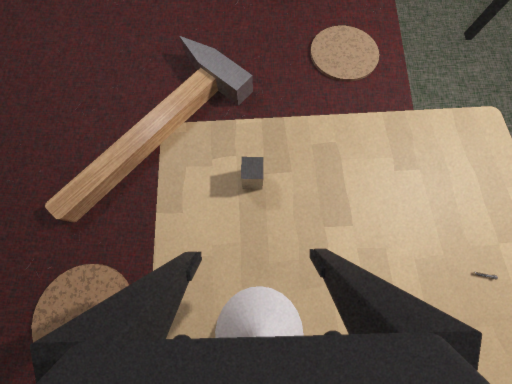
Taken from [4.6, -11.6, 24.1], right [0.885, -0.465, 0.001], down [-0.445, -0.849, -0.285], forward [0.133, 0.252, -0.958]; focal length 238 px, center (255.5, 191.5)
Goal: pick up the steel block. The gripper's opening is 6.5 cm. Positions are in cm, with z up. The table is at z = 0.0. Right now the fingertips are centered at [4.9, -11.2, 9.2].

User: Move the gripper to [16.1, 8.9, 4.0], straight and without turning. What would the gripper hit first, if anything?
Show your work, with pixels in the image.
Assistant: Path of the gripper's tip: [255, 254] to [261, 38]
Height above the table: 9.2 cm to 4.0 cm
Nothing is in the way.
Answer: Nothing
